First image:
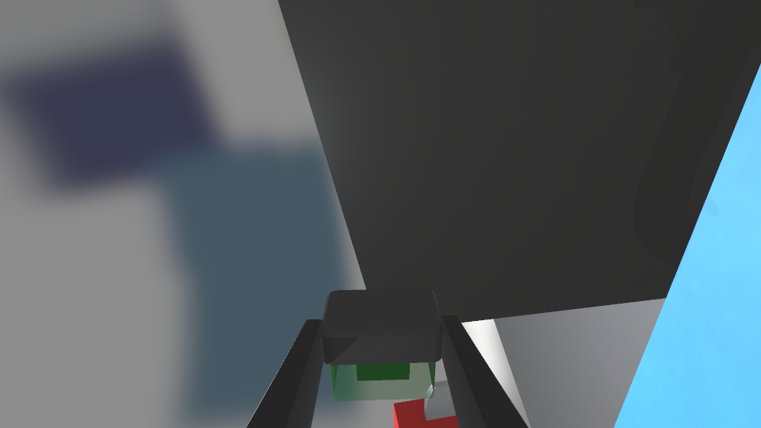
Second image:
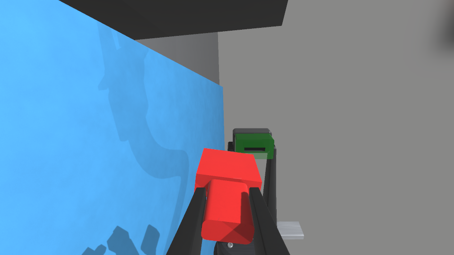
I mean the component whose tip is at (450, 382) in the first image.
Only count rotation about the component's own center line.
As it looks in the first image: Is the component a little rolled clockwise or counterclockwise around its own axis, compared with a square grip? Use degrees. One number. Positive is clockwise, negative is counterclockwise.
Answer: -9
